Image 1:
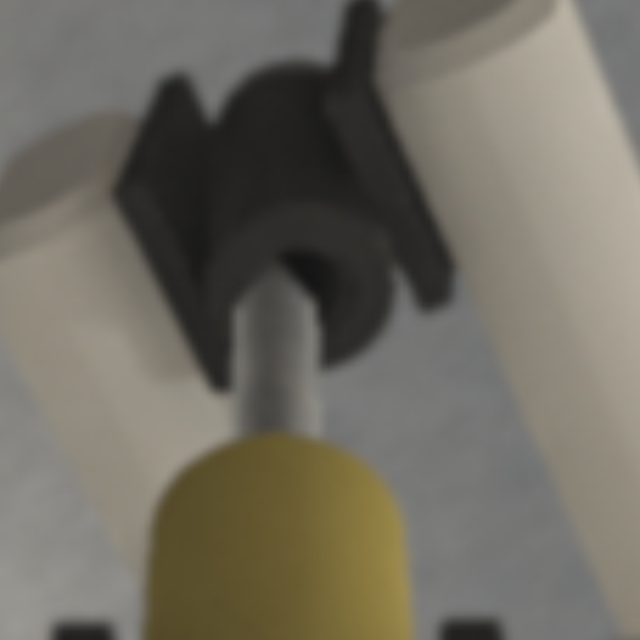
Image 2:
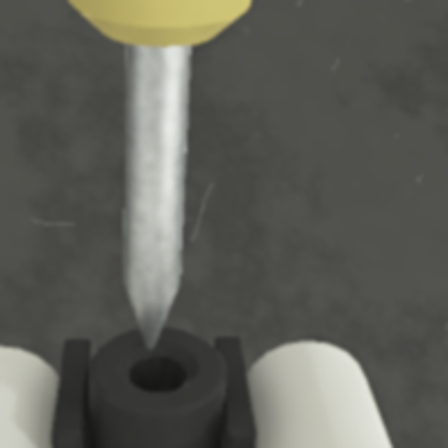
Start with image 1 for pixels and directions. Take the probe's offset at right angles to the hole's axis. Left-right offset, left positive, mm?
2 mm
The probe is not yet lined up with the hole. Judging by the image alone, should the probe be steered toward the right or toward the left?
Toward the right
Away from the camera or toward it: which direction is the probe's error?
Toward the camera.
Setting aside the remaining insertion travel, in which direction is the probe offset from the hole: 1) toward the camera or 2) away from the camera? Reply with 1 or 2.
1
